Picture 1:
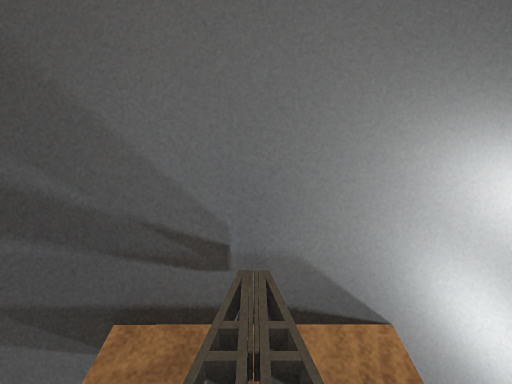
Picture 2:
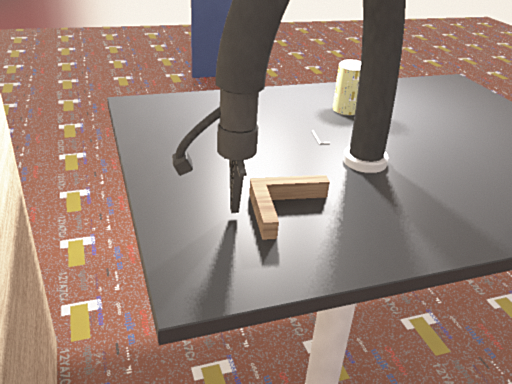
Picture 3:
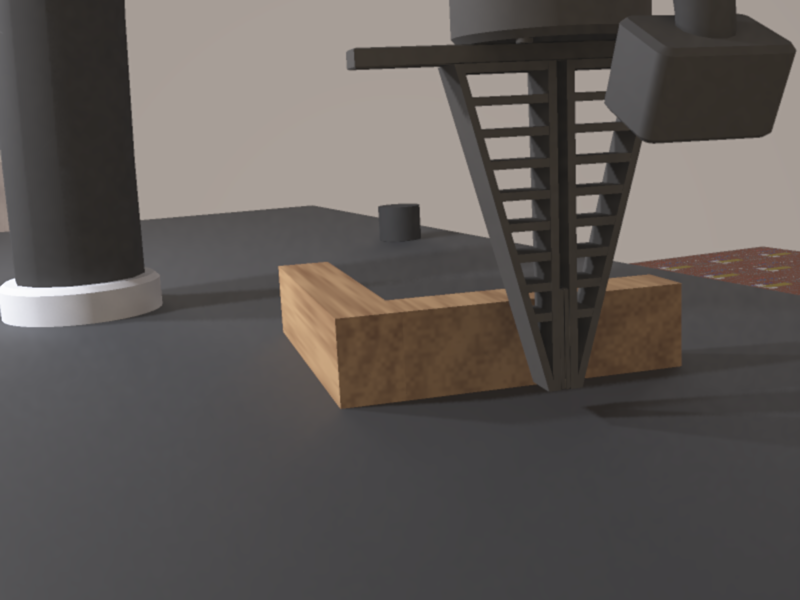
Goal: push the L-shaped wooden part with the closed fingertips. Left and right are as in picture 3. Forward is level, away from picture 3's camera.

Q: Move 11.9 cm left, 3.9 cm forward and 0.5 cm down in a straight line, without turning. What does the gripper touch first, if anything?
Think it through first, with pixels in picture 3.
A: Path of the gripper's tip: [557, 384] to [230, 384]
Height above the table: 1.0 cm to 0.5 cm
After 5.4 cm, a finger hits the L-shaped wooden part at [387, 313].
Answer: The L-shaped wooden part
